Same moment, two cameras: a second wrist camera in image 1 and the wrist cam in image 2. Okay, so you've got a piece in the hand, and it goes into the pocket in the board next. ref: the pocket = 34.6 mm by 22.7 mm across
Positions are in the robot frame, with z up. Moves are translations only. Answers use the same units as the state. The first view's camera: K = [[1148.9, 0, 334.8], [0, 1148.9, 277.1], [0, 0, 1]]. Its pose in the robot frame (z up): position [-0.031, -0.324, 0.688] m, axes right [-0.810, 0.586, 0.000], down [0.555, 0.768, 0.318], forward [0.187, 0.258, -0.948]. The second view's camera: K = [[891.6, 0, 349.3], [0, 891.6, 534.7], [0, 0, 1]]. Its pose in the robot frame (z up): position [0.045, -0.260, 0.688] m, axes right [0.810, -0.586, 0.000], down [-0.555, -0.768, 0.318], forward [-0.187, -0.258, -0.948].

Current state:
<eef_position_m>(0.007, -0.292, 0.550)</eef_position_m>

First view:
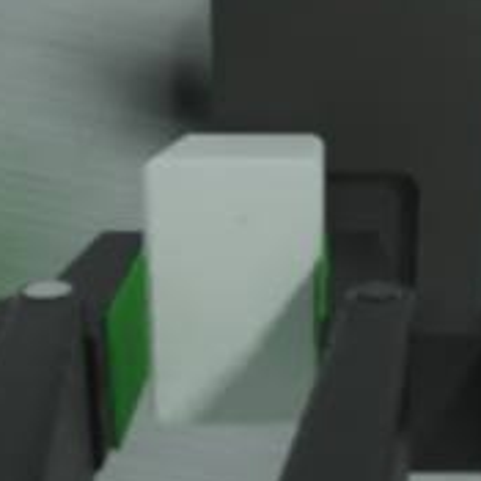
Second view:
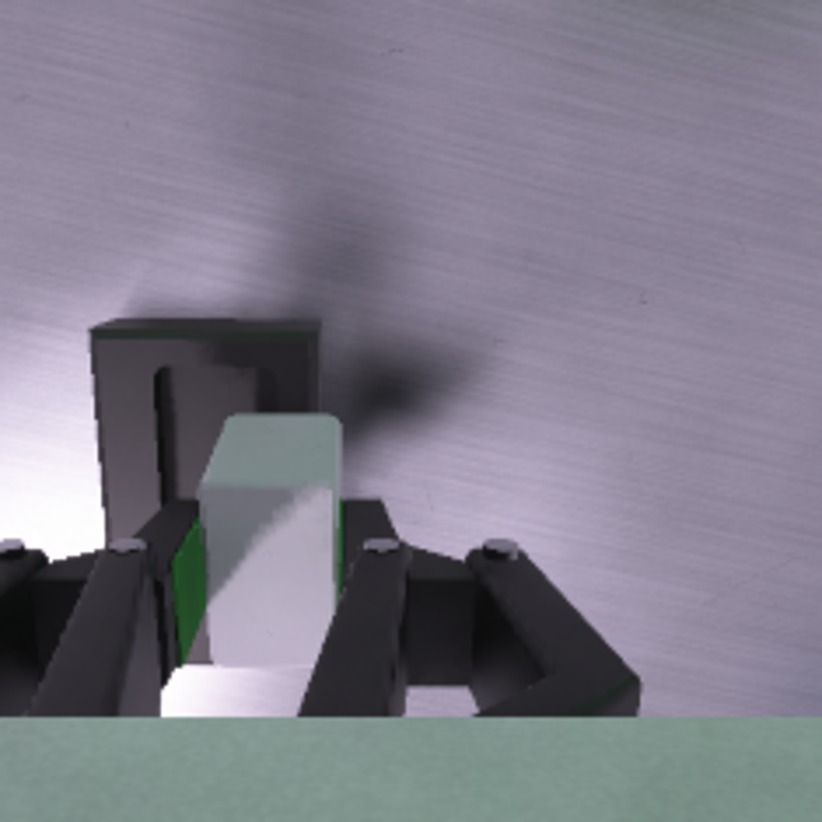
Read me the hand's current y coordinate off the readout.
-0.292 m
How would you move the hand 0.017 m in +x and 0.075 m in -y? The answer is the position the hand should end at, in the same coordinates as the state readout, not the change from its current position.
(0.024, -0.367, 0.550)
